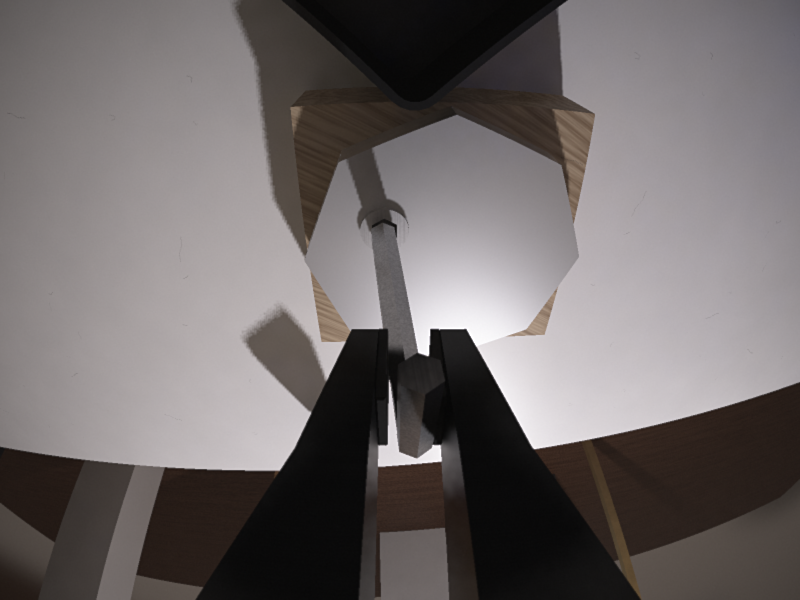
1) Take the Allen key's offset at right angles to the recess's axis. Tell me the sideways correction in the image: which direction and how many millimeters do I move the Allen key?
Right, 0.7 mm

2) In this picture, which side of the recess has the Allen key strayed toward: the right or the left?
It has strayed toward the left.

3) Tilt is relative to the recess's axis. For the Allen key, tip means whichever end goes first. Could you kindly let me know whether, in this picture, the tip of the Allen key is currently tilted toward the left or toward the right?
The tip is tilted toward the left.

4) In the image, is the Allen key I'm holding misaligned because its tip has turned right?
No

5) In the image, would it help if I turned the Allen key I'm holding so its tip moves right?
Yes

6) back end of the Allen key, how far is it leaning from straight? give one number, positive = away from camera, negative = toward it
+9°

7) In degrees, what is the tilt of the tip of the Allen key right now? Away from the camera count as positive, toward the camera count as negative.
-9°

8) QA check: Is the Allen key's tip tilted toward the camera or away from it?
The tip is tilted 9° toward the camera.
